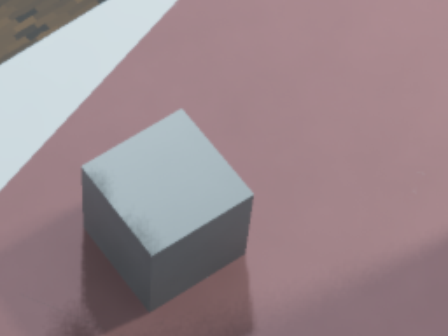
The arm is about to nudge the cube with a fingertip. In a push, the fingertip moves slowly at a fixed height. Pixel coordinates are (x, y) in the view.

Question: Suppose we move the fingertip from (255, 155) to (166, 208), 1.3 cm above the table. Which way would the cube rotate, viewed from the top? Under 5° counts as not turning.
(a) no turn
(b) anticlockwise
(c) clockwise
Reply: b
